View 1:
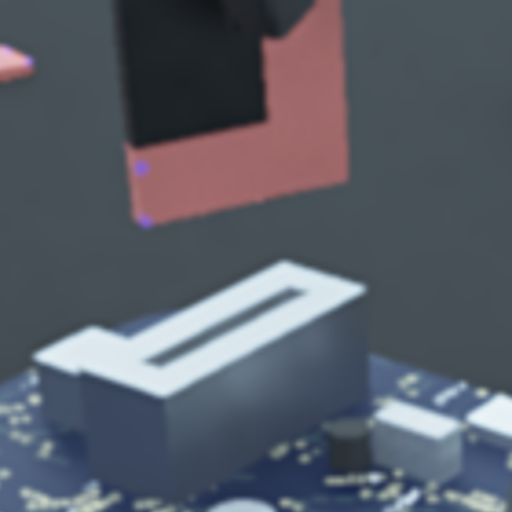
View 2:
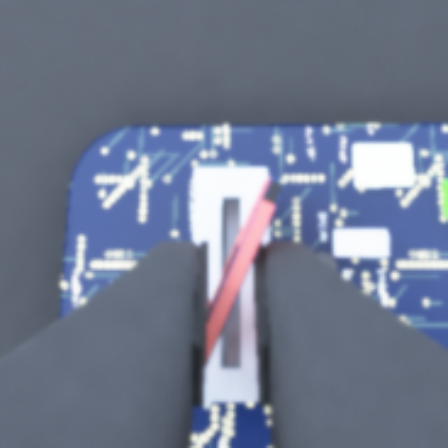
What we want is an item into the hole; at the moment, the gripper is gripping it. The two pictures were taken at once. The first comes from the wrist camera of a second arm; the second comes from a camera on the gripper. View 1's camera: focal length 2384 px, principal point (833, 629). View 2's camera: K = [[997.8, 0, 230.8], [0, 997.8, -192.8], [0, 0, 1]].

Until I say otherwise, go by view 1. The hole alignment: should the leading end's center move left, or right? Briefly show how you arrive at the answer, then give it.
Leading end at (243, 200), hole at (227, 325)
Gap along the axis ≈ 14.7 mm
Pushed straight in, it lands at (252, 322)
Its miss has a component of 25.5 px right
Scale that way ≈ 9.14 px/mm
Offset = 25.5 / 9.14 = 2.8 mm
Answer: Left
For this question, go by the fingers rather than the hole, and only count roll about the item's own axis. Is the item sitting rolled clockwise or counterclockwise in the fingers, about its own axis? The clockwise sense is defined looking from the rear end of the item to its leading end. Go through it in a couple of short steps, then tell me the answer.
Across its leading end, its midline runs from (138, 223) to (344, 177)
Square in the fingers, that would run from (168, 243) to (313, 159)
So it's rolled about 26° clockwise
Answer: Clockwise
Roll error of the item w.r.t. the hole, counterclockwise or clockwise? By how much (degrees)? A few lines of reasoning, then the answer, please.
Across its leading end, its midline runs from (138, 223) to (344, 177)
Matched to the hole, that would run from (168, 243) to (313, 159)
So it's rolled about 26° clockwise
Answer: Clockwise, 26°
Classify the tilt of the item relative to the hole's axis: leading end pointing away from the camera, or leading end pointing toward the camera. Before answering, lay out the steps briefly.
Leading end at (243, 200)
20 mm back along its center line: (230, 28)
If it were straight, that would be at (230, 20)
The difference has a component of 6.7 px toward the camera
At about 3.09 px/mm, that's 6.7 / 3.09 = 2.2 mm
Its rear end leans asin(2.2 / 20) = 6° that way, so its leading end points away from the camera
Answer: Away
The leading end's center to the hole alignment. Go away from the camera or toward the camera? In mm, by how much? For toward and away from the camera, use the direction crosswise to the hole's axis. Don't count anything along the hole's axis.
Toward, 0.4 mm
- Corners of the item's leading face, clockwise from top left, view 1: (134, 219), (339, 173), (348, 181), (142, 228)
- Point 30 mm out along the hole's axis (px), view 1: (206, 66)
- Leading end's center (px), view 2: (235, 261)
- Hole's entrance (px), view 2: (230, 279)
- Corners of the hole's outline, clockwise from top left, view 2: (221, 196), (240, 195), (240, 368), (219, 368)
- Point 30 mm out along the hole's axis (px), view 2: (214, 275)
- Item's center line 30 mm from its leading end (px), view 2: (236, 275)
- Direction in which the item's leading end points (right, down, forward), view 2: [0.00, 0.37, 0.93]
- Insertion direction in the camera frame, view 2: [0.07, 0.44, 0.90]
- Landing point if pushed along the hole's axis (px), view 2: (241, 264)
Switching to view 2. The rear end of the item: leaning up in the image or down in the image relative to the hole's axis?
Down
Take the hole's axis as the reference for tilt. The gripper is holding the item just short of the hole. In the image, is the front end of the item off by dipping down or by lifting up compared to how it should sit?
up
